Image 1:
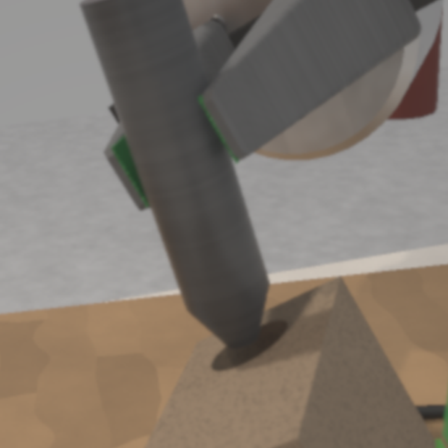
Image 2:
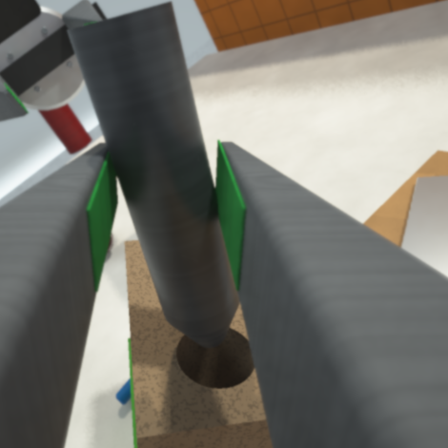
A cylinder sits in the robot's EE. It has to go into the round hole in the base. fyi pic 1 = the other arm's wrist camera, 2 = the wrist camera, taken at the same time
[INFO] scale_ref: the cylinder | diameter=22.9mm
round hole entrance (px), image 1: (249, 345)
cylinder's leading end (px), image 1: (242, 340)
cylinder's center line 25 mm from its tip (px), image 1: (214, 255)
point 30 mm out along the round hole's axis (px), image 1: (191, 252)
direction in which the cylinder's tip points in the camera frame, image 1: [0.32, 0.85, 0.42]
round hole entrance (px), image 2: (215, 353)
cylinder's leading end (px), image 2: (210, 335)
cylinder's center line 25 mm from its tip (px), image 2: (192, 270)
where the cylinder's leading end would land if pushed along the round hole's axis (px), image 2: (210, 344)
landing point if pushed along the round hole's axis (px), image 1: (248, 350)
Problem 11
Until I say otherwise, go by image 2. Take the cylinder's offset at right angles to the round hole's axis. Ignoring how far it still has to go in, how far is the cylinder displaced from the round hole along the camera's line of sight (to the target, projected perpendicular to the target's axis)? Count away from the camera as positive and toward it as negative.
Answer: +3 mm
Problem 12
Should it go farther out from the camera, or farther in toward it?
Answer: Farther in toward the camera, 3 mm.
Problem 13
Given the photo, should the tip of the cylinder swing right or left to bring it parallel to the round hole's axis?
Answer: left
